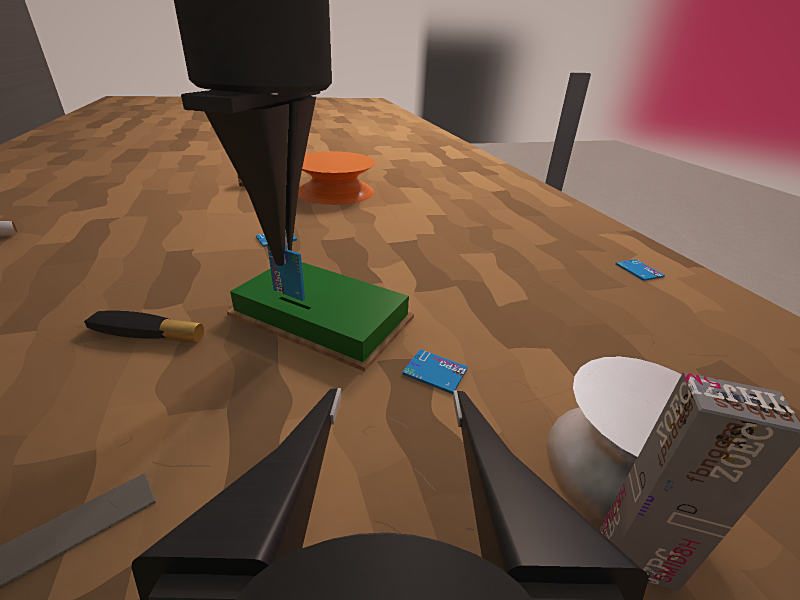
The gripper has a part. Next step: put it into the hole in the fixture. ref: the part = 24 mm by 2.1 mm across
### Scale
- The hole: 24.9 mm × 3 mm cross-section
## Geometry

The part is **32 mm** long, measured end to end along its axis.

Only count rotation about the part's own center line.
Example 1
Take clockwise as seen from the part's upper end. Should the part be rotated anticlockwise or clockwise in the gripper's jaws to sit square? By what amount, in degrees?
18° anticlockwise
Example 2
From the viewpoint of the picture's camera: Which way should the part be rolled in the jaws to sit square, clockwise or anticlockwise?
Anticlockwise
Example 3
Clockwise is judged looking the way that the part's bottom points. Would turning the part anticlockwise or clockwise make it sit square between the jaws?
Anticlockwise
